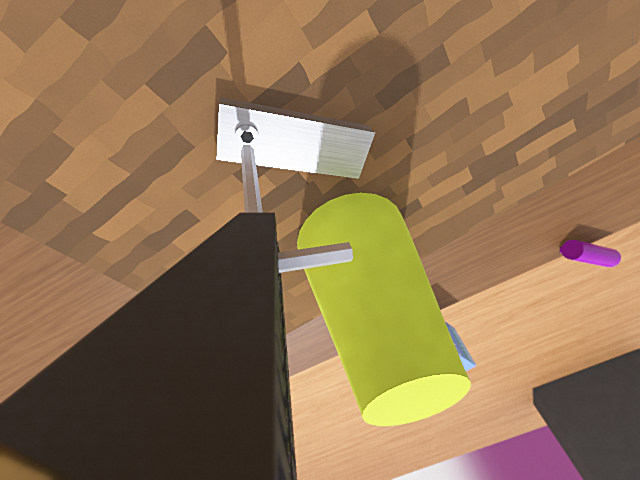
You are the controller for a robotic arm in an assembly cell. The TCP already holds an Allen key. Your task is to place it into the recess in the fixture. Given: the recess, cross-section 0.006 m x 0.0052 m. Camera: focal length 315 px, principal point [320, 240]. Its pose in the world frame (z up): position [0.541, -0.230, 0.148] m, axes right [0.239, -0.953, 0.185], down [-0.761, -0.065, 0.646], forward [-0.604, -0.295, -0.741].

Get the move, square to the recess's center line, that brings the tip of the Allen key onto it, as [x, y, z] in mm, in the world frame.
[2.0, 0.1, 0.0]

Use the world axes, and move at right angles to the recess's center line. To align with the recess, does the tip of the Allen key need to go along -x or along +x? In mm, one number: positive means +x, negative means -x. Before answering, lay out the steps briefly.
Move right ≈ 0.1 mm, along [0.13, -0.99, 0.00]
Move farther from the camera ≈ -2.0 mm, along [-0.99, -0.13, 0.00]
x: 0.1 × 0.13 + -2.0 × -0.99 = 2.0 mm
Final answer: 2.0

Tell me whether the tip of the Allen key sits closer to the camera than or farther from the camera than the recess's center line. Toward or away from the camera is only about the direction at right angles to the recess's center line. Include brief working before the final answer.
Tip at [247, 149], recess at [247, 137]
Gap along the axis ≈ 8.2 mm
Pushed straight in, it lands at [247, 141]
Its miss has a component of 4.3 px farther from the camera
Scale that way ≈ 2.19 px/mm
Offset = 4.3 / 2.19 = 2.0 mm
Final answer: Farther

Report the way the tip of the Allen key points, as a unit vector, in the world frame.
[-0.01, 0.03, -1.00]

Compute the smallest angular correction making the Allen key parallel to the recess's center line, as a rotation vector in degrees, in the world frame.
[-2, 0, 0]

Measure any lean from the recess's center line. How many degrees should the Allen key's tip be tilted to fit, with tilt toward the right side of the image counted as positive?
2°
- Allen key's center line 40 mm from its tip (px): [252, 201]
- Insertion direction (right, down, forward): [-0.19, -0.65, 0.74]
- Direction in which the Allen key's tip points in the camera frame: [-0.21, -0.64, 0.74]
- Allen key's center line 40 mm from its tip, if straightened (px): [249, 202]
